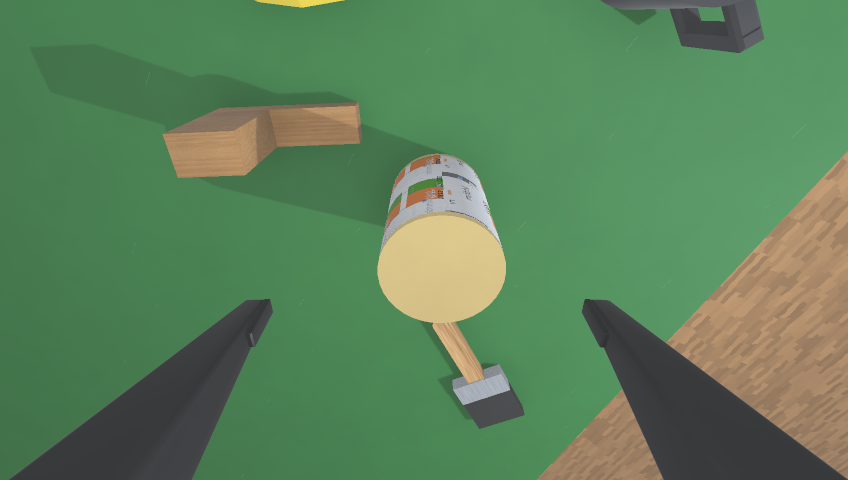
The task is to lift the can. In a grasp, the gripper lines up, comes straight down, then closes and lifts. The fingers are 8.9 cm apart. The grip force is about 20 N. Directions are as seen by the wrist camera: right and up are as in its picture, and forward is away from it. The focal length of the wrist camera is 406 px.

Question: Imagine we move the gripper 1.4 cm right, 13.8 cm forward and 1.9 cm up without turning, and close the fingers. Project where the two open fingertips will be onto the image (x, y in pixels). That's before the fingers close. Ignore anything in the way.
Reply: (377, 239) and (519, 239)

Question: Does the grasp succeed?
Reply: Yes

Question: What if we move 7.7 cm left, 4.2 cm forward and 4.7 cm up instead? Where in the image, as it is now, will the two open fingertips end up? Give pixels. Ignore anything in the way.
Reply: (116, 168) and (343, 168)

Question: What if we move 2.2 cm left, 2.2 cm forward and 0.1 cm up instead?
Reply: (231, 291) and (492, 291)
